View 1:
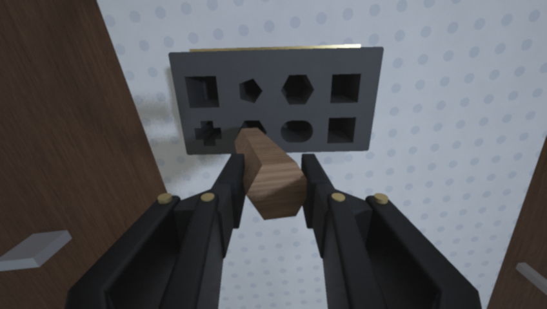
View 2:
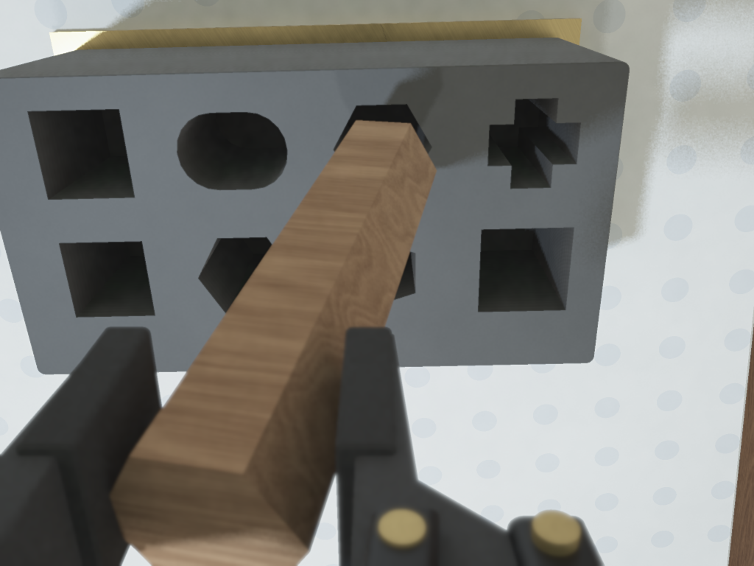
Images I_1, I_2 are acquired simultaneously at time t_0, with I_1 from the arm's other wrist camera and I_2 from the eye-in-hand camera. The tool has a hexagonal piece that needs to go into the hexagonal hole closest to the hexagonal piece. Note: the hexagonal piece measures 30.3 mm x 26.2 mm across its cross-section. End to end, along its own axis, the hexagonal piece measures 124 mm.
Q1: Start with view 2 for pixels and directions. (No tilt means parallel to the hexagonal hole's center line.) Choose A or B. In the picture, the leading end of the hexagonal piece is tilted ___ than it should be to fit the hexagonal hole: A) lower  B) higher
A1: B

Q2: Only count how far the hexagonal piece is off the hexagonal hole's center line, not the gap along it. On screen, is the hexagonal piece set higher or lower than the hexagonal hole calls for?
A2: higher

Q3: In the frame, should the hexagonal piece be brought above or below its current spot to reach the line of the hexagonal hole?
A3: Below

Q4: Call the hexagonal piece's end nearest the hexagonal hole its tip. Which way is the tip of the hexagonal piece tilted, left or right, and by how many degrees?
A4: Right, 12 degrees
